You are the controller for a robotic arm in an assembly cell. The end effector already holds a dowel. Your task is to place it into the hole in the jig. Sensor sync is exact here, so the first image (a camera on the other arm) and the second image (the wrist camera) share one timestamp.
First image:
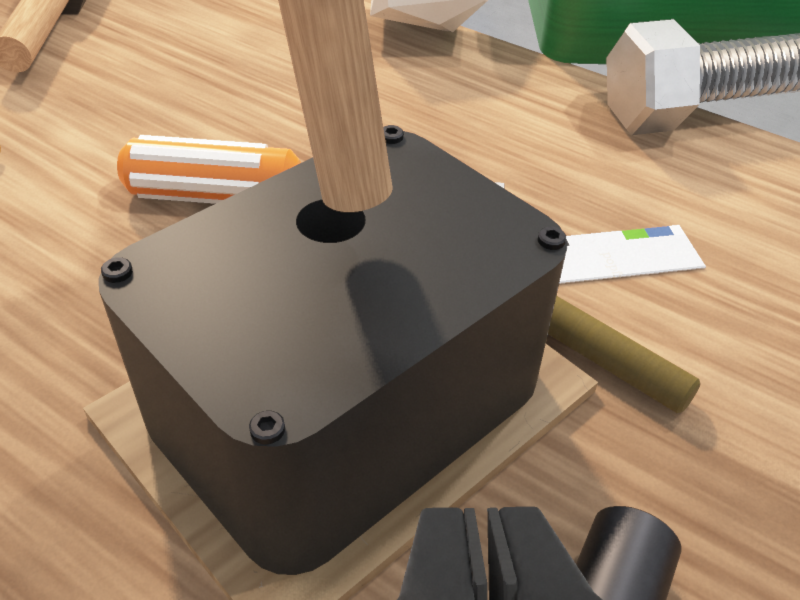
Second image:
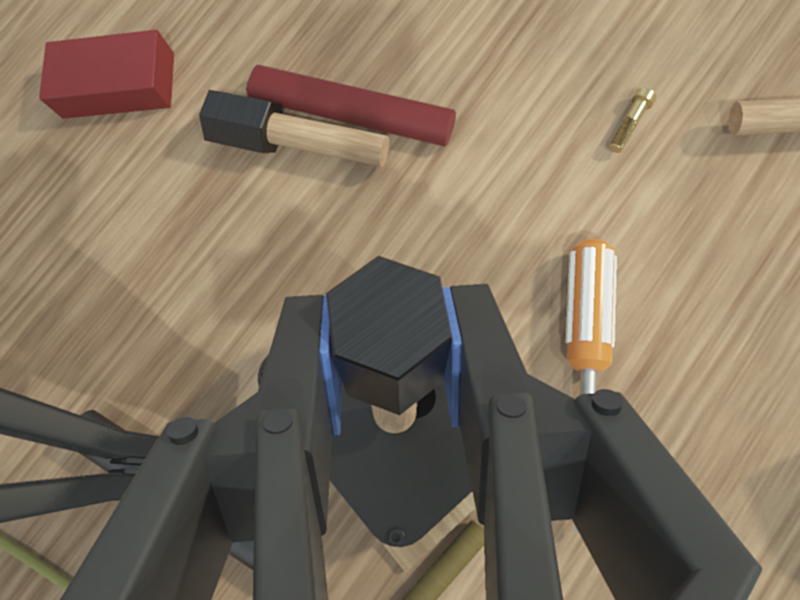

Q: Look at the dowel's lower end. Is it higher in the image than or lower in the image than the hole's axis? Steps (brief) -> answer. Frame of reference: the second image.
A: Lower end at (394, 411), hole at (414, 397)
Gap along the axis ≈ 11.6 mm
Pushed straight in, it lands at (398, 414)
Its miss has a component of 17.0 px toward the bottom of the picture
Scale that way ≈ 3.01 px/mm
Offset = 17.0 / 3.01 = 5.6 mm
So: lower
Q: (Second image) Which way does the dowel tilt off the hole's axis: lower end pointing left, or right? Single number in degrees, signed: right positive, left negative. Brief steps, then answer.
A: Lower end at (394, 411)
50 mm back along its center line: (391, 365)
If it were straight, that would be at (371, 395)
The difference has a component of 19.0 px right
At about 4.15 px/mm, that's 19.0 / 4.15 = 4.6 mm
Its top leans asin(4.6 / 50) = 5° that way, so its lower end points left
So: -5
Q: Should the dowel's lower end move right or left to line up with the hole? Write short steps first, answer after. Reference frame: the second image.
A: Lower end at (394, 411), hole at (414, 397)
Gap along the axis ≈ 11.6 mm
Pushed straight in, it lands at (398, 414)
Its miss has a component of 16.7 px left
Scale that way ≈ 2.97 px/mm
Offset = 16.7 / 2.97 = 5.6 mm
So: right
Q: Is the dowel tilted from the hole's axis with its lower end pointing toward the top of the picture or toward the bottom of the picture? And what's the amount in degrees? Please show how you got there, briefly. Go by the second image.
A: Lower end at (394, 411)
50 mm back along its center line: (391, 365)
If it were straight, that would be at (371, 395)
The difference has a component of 30.3 px toward the top of the picture
At about 4.19 px/mm, that's 30.3 / 4.19 = 7.2 mm
Its top leans asin(7.2 / 50) = 8° that way, so its lower end points toward the bottom of the picture
So: down, 8°
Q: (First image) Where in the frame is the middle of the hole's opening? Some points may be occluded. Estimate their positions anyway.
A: (330, 220)
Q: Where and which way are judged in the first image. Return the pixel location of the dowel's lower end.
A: (357, 191)
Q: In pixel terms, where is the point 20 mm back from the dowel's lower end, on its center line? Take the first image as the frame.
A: (338, 93)
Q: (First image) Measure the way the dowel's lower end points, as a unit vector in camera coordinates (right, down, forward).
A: [0.12, 0.76, 0.64]
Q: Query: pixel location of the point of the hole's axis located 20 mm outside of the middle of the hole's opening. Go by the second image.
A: (409, 390)
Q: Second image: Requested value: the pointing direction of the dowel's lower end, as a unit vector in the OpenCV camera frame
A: [0.02, 0.38, 0.92]
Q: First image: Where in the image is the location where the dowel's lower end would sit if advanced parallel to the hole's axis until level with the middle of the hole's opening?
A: (358, 238)
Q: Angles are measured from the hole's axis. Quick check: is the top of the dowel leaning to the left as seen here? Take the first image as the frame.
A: Yes.
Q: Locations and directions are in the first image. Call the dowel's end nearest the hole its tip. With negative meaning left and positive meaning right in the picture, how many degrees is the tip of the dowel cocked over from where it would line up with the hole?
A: 8°
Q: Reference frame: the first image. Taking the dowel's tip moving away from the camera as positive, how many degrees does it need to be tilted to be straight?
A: 6°
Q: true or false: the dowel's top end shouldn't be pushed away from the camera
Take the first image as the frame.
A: true
